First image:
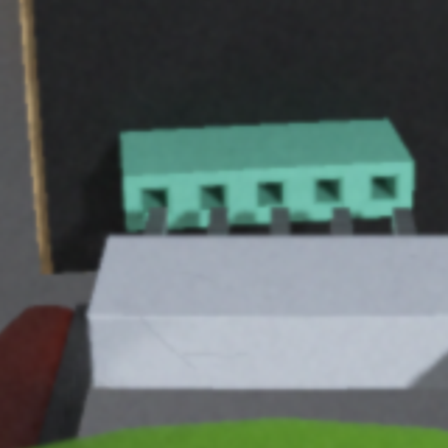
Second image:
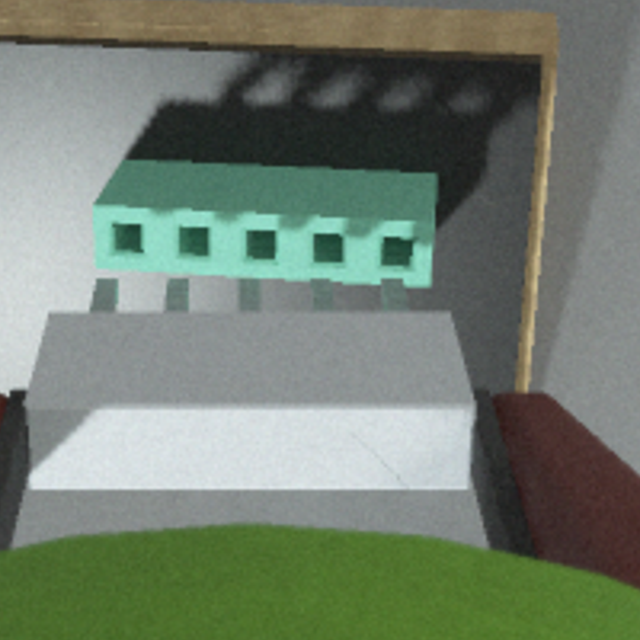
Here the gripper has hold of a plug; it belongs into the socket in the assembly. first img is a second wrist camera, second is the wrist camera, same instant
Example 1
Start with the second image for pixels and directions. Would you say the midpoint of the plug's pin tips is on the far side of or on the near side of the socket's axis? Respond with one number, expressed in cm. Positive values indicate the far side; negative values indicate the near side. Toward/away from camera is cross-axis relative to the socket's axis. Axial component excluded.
0.12

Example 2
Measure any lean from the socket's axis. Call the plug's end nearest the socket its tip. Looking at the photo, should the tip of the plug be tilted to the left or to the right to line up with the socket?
To the right.

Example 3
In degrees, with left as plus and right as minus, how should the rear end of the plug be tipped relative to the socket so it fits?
+7.7°

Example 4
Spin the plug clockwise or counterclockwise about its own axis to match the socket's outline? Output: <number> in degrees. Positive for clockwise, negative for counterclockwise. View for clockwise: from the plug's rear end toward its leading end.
0.0
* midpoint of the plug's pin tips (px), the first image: [280, 215]
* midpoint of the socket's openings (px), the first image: [270, 195]
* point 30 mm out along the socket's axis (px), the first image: [304, 296]
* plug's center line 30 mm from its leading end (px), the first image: [280, 325]
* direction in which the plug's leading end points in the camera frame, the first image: [0.00, -0.45, 0.89]
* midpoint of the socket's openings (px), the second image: [260, 246]
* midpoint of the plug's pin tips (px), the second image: [249, 287]
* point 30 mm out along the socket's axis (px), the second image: [221, 356]
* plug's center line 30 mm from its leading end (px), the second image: [249, 415]
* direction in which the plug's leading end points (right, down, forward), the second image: [0.00, -0.45, 0.89]
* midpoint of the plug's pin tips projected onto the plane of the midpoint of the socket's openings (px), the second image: [260, 255]
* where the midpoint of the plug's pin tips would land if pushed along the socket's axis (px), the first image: [270, 187]

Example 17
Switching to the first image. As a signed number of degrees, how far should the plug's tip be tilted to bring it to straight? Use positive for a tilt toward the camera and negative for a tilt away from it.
+2.8°

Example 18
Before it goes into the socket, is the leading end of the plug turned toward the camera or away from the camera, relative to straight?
away
